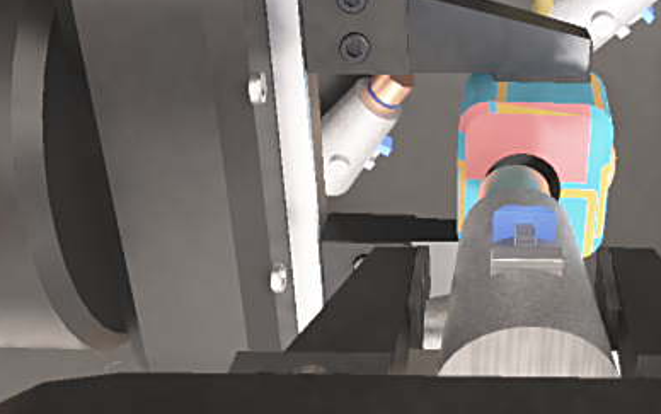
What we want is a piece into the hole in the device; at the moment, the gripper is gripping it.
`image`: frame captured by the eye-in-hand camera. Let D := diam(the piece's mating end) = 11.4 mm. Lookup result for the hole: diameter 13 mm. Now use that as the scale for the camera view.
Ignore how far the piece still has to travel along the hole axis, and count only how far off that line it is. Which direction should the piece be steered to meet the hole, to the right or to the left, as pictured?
It should be steered to the right.
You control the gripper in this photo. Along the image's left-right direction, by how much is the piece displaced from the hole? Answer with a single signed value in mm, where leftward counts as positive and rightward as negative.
+1.2 mm
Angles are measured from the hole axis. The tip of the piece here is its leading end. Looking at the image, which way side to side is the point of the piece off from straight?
Left
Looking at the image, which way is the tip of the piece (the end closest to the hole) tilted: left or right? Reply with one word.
left
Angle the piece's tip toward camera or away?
away
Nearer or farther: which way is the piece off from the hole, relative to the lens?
Nearer
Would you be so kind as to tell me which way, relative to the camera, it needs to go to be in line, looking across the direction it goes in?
Away from the camera
